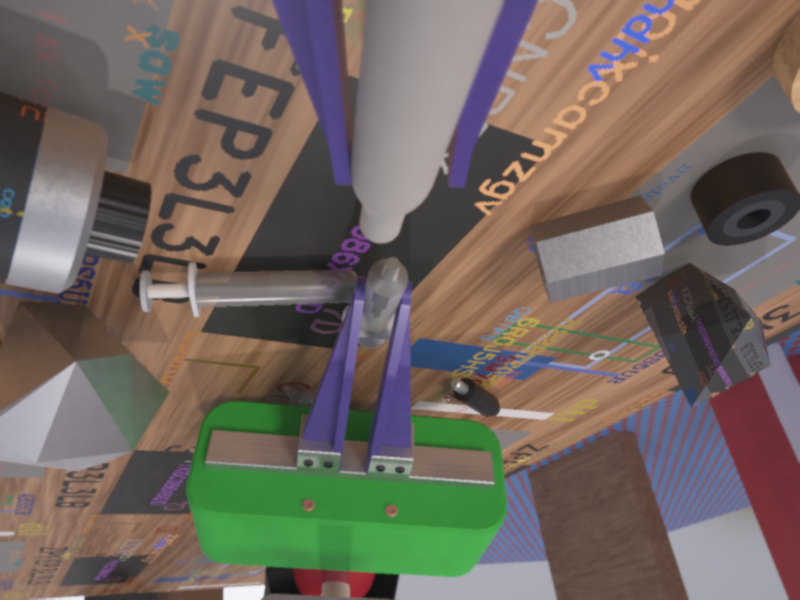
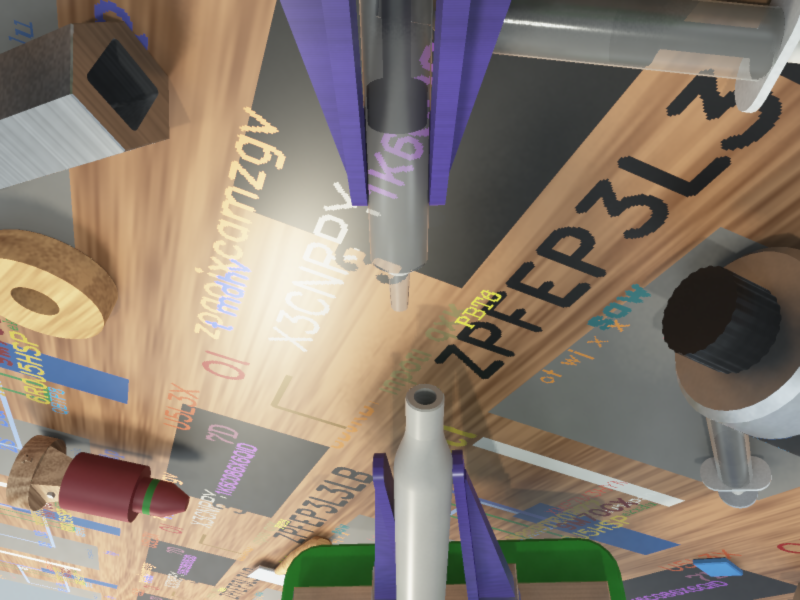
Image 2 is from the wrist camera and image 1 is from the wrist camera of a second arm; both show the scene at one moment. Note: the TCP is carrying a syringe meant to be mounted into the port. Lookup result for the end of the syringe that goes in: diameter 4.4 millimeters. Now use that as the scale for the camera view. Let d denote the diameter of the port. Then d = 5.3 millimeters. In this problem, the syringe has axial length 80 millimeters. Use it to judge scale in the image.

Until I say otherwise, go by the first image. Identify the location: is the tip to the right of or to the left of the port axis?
Right
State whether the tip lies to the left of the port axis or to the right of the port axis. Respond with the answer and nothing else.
Right
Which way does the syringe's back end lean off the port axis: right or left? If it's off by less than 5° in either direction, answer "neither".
neither
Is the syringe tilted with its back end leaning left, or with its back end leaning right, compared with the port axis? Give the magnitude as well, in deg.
0.0°
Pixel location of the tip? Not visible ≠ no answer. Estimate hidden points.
(393, 263)
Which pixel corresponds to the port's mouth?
(380, 224)
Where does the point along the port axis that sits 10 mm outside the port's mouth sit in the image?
(376, 240)
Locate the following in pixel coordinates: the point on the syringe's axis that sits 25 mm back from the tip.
(383, 290)
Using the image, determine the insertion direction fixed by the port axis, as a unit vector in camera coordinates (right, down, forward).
[0.12, -0.26, -0.96]
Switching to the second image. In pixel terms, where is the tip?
(399, 306)
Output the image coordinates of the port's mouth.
(425, 396)
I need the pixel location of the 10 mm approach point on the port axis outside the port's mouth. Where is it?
(425, 364)
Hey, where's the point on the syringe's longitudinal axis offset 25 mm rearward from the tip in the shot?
(398, 199)
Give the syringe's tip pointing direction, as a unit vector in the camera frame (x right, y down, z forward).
[0.01, 0.79, 0.61]
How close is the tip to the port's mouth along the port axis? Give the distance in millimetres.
26.4 mm
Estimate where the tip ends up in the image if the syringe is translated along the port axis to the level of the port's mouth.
(400, 395)
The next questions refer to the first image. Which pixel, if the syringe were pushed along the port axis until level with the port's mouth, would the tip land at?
(405, 225)
